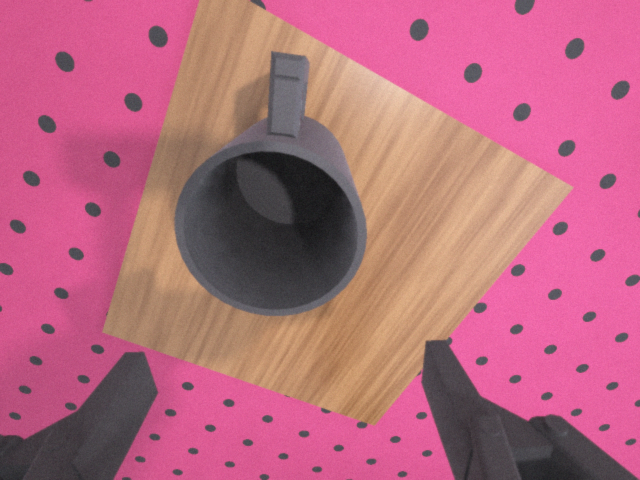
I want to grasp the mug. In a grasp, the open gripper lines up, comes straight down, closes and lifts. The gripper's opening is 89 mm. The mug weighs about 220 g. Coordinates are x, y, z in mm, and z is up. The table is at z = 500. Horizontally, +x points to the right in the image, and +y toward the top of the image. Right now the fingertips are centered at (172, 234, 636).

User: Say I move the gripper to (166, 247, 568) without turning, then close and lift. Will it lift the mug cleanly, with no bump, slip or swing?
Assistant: Yes.
